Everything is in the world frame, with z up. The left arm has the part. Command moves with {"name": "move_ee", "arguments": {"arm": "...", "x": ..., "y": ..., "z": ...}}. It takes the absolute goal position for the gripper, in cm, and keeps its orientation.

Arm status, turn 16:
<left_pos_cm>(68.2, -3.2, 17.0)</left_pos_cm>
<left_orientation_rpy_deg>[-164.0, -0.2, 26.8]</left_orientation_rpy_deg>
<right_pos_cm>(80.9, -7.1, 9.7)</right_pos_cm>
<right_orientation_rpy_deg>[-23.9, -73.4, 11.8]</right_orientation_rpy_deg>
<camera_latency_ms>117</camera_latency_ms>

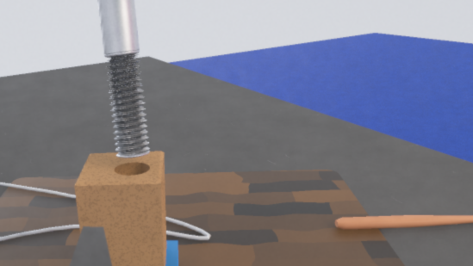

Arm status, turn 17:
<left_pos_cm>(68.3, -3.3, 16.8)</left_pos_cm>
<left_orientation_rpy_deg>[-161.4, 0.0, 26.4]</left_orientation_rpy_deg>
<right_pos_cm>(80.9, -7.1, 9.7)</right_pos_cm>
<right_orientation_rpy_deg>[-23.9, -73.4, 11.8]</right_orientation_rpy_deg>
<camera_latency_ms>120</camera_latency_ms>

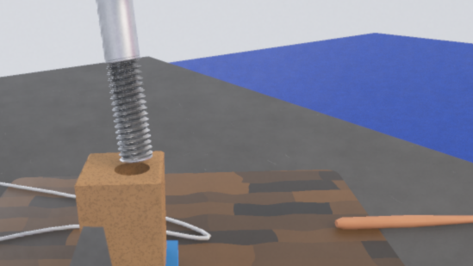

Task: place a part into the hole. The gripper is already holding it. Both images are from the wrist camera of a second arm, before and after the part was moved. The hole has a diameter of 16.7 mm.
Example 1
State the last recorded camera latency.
120 ms
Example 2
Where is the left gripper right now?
(68.3, -3.3, 16.8)
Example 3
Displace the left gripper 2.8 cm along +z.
{"name": "move_ee", "arguments": {"arm": "left", "x": 68.3, "y": -3.3, "z": 19.6}}
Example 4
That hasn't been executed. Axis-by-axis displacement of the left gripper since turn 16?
(0.1, -0.1, -0.2)
